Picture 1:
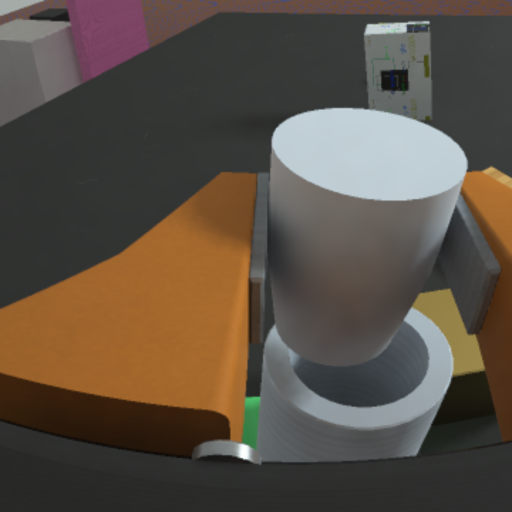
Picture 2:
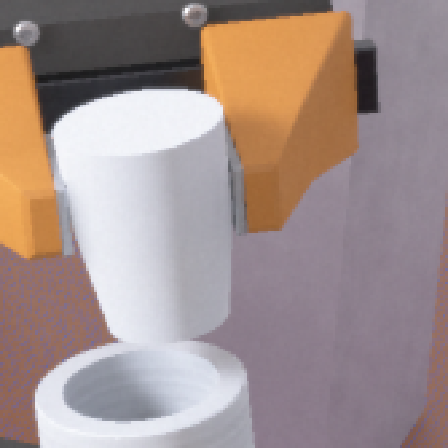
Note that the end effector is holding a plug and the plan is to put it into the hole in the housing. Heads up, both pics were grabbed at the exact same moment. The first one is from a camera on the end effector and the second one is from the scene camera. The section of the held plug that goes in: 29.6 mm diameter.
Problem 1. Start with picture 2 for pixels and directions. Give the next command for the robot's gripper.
Swing the plug's tail end 2° right, pivoting on its leading end. Move the plug 0.7 cm left and 0.3 cm toward the camera. Then slide it straight in.
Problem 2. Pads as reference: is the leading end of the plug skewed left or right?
Right
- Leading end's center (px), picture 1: (334, 322)
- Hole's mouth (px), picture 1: (360, 353)
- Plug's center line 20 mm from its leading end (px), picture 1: (351, 245)
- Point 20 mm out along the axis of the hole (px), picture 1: (375, 287)
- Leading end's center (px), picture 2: (168, 316)
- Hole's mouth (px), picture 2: (140, 384)
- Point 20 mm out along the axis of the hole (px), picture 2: (128, 289)
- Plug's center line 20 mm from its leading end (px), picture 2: (153, 220)
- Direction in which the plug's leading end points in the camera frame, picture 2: [0.11, 0.89, 0.45]
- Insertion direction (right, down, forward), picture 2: [0.08, 0.89, 0.44]
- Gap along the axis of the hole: 1.2 cm
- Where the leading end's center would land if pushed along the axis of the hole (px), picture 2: (175, 374)
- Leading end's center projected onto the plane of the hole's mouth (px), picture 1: (327, 360)
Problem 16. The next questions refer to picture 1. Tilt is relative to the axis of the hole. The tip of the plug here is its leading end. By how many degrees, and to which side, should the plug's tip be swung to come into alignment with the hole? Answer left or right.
2 degrees, right
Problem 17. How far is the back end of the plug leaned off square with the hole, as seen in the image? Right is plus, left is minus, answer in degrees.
2°
